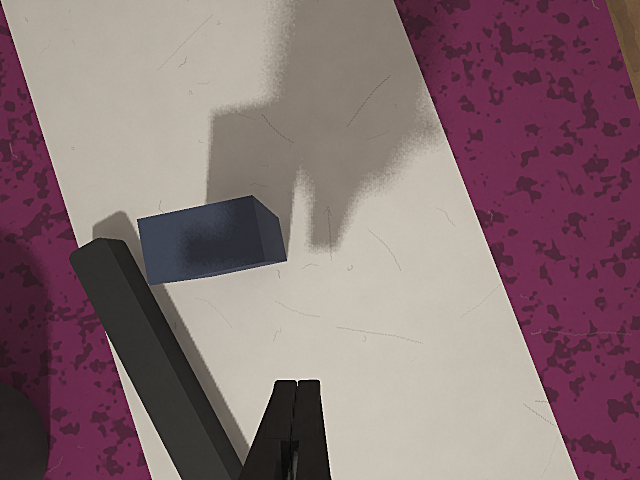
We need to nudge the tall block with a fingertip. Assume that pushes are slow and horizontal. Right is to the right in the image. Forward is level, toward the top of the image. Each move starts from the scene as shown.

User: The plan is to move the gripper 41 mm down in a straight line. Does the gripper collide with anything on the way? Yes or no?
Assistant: No

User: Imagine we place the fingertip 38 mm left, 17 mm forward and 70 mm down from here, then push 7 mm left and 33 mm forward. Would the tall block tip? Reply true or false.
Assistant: false

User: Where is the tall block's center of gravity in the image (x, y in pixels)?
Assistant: [227, 244]
